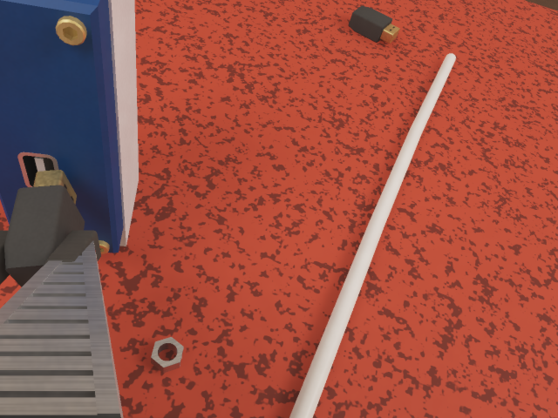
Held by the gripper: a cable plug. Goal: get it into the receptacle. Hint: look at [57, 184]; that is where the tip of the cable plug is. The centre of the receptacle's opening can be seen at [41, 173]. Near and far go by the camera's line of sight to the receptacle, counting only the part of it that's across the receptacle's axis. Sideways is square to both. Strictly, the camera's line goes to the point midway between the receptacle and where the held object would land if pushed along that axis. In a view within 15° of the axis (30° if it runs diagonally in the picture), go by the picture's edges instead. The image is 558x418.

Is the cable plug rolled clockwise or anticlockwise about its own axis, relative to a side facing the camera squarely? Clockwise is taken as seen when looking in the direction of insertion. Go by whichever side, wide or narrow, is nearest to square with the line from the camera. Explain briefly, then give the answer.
Across its leading end, its midline runs from [44, 185] to [70, 183]
Square to the camera, that would run from [43, 181] to [71, 187]
So it's rolled about 26° anticlockwise
Answer: anticlockwise
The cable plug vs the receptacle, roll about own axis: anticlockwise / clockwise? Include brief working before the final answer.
Across its leading end, its midline runs from [44, 185] to [70, 183]
Matched to the receptacle, that would run from [43, 183] to [71, 185]
So it's rolled about 12° anticlockwise
Answer: anticlockwise
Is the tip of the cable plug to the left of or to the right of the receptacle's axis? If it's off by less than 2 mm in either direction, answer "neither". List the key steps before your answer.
Leading end at [57, 184], receptacle at [41, 173]
Gap along the axis ≈ 3.0 mm
Pushed straight in, it lands at [59, 176]
Its miss has a component of 19.1 px to the right
Scale that way ≈ 3.84 px/mm
Offset = 19.1 / 3.84 = 5.0 mm
Answer: right
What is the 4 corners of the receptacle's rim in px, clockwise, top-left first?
[21, 154], [52, 158], [58, 189], [30, 187]
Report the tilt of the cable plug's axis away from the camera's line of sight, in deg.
52
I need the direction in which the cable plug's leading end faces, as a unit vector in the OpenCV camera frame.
[-0.11, -0.82, 0.56]
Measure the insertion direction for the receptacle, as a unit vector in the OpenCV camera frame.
[-0.04, -0.78, 0.62]
